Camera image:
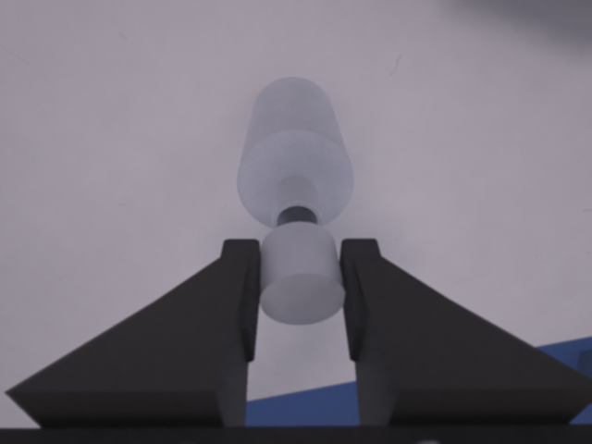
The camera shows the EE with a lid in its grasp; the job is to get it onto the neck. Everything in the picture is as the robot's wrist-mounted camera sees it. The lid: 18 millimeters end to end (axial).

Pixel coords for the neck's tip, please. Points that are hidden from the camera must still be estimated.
(297, 223)

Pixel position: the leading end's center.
(298, 248)

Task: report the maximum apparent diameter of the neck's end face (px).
51 px

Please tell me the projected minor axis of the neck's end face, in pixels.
41 px

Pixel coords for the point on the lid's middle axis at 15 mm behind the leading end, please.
(301, 290)

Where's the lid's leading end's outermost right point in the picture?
(335, 246)

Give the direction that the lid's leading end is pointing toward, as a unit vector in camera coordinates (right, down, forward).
[-0.06, -0.66, 0.75]

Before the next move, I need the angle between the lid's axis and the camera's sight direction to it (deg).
46 degrees

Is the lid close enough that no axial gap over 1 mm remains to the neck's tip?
no

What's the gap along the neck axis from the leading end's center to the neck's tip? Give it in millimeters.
14.7 mm

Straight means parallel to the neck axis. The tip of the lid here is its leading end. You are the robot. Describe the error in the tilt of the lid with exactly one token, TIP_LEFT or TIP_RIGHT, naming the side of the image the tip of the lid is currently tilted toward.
TIP_LEFT

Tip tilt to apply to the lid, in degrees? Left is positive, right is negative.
-2°

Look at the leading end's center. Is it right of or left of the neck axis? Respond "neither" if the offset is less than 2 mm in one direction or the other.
neither

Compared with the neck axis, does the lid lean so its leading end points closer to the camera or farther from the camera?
closer

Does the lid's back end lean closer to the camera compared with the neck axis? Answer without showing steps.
no

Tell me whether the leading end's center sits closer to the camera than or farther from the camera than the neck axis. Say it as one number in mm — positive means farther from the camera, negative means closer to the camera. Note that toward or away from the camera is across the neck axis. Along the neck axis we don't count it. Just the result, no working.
-1.3

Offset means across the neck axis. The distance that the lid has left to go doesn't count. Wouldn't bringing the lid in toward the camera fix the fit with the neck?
No
